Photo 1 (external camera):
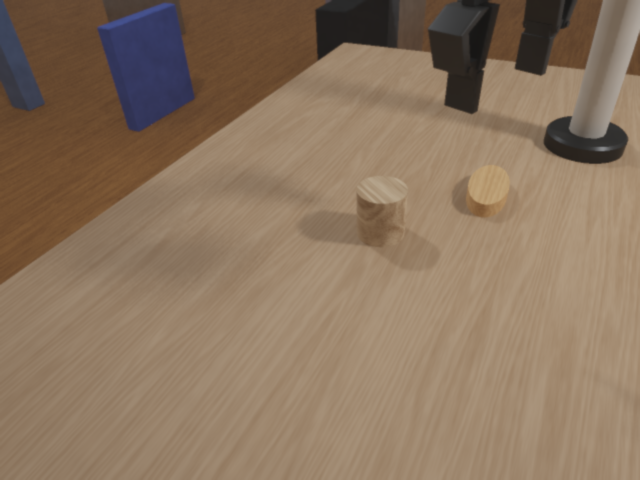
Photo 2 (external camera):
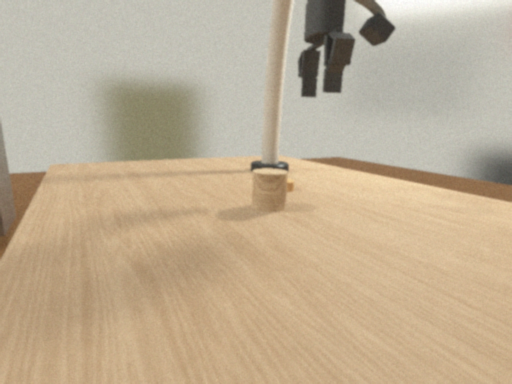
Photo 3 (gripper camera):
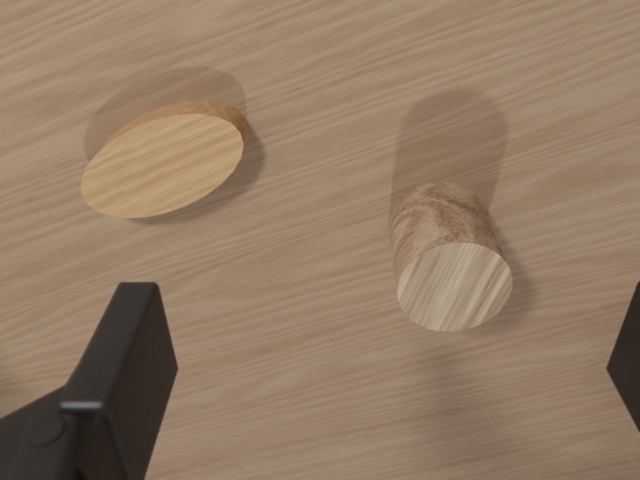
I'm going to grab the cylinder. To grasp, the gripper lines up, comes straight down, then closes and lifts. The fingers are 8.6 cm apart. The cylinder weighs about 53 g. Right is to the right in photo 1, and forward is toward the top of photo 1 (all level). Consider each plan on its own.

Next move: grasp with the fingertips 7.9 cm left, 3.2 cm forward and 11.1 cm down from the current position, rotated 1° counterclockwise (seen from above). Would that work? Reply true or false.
true

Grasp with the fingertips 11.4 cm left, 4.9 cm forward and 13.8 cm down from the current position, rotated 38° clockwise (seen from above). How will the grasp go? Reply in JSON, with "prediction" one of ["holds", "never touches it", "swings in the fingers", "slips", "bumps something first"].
{"prediction": "bumps something first"}

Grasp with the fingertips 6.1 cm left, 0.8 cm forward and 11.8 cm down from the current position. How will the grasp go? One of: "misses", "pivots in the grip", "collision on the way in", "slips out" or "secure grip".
slips out

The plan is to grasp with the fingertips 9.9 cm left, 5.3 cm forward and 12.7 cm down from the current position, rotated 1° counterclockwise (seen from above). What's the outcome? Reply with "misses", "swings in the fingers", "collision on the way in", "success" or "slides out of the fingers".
slides out of the fingers

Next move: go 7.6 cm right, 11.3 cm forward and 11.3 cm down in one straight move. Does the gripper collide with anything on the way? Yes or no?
No

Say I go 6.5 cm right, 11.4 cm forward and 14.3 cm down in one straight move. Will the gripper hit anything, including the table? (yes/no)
yes
